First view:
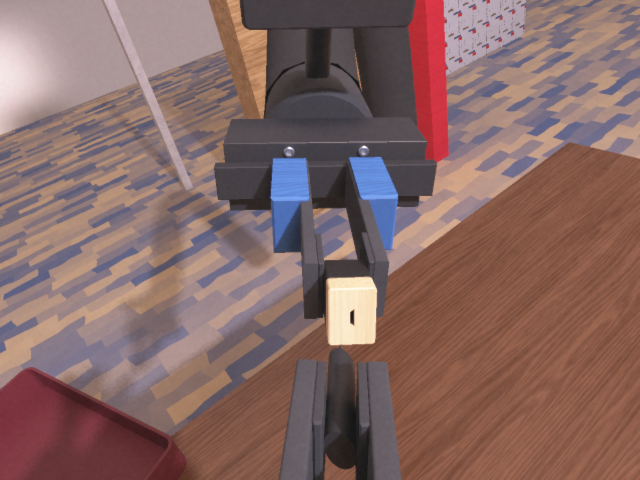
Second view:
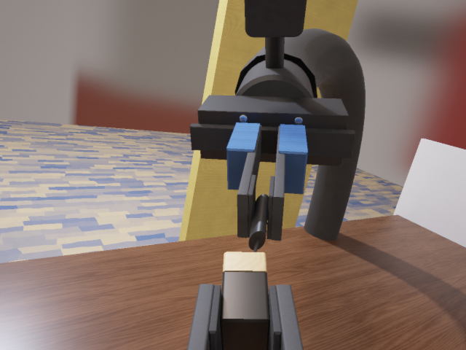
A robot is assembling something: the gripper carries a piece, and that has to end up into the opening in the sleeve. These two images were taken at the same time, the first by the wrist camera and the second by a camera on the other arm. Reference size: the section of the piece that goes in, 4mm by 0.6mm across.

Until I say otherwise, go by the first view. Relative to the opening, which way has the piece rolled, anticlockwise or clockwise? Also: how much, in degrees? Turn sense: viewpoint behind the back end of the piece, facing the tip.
19 degrees anticlockwise
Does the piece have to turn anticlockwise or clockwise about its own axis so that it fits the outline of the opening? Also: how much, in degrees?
19 degrees clockwise
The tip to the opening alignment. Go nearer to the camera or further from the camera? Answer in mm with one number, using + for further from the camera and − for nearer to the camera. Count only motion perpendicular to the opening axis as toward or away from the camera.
-2.5
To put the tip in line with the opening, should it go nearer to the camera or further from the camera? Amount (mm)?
2.5 mm nearer
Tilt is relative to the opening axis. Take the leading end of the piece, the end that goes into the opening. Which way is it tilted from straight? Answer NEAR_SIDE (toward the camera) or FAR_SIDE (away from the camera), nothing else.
NEAR_SIDE
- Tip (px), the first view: (342, 347)
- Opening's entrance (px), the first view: (352, 317)
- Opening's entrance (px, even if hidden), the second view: (244, 269)
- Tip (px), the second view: (255, 252)
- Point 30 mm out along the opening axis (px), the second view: (244, 209)
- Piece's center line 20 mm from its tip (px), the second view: (259, 220)
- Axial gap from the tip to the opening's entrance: 10.3 mm
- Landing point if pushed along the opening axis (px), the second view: (256, 275)
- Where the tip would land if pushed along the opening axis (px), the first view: (338, 329)
